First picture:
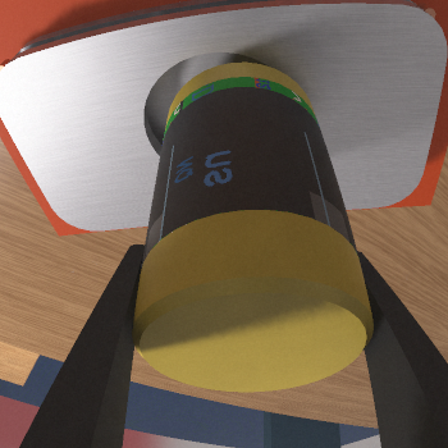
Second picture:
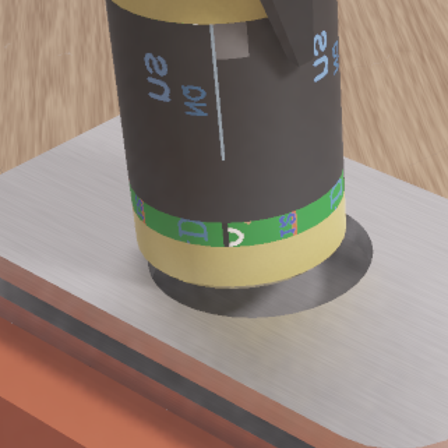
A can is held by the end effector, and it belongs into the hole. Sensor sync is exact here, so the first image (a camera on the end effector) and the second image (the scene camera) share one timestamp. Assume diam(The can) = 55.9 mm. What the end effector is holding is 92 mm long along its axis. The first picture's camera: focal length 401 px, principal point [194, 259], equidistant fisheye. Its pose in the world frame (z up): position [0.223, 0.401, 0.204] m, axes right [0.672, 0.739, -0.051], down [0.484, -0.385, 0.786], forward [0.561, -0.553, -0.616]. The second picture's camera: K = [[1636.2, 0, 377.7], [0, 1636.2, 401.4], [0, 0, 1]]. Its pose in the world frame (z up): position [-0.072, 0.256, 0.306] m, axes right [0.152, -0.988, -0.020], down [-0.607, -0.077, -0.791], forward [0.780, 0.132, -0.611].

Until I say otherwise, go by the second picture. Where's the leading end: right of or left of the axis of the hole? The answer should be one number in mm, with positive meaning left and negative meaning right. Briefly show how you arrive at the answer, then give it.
Leading end at [242, 235], hole at [260, 253]
Gap along the axis ≈ 2.4 mm
Pushed straight in, it lands at [242, 242]
Its miss has a component of 17.1 px left
Scale that way ≈ 3.74 px/mm
Offset = 17.1 / 3.74 = 4.6 mm
=> 4.6

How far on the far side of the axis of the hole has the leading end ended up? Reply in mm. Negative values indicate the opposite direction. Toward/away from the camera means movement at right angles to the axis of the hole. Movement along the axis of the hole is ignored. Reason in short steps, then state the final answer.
The second picture: leading end at [242, 235], hole at [260, 253]
The first picture: leading end at [241, 126], hole at [221, 123]
Let g be the gap along the axis, d the offset away from the second picture's camera, and s the offset to the right in the second picture
s ≈ -4.6 mm
In the second picture it looks 5.3 mm out along the axis: 0.85 g + 0.53 d = 5.3
In the first picture it looks 7.7 mm across the axis (right is positive): 0.81 d - 0.58 s = 7.7
Solving: g = 2.4 mm, d = 6.2 mm
=> 6.2
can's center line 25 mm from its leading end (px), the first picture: [244, 167]
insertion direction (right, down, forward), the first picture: [0.05, -0.79, 0.62]
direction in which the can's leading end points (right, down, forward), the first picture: [0.05, -0.79, 0.62]
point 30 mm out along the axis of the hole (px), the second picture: [253, 154]
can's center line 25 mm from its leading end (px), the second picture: [235, 152]
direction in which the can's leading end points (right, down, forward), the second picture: [0.02, 0.79, 0.61]
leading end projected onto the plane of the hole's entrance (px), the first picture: [241, 123]
